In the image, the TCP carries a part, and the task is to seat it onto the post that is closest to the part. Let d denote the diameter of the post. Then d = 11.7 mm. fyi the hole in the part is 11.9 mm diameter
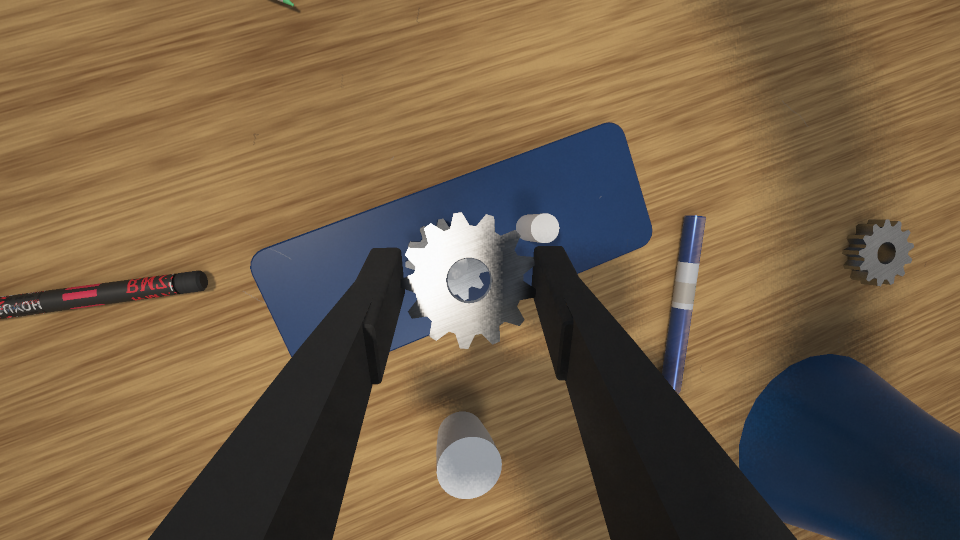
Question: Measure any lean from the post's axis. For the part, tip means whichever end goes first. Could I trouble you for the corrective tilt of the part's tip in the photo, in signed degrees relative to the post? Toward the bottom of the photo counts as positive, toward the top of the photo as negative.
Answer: -6.5°
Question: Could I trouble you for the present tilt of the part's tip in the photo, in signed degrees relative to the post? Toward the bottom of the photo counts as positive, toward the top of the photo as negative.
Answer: +6.5°
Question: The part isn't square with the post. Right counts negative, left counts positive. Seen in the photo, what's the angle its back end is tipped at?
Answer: 8.3°
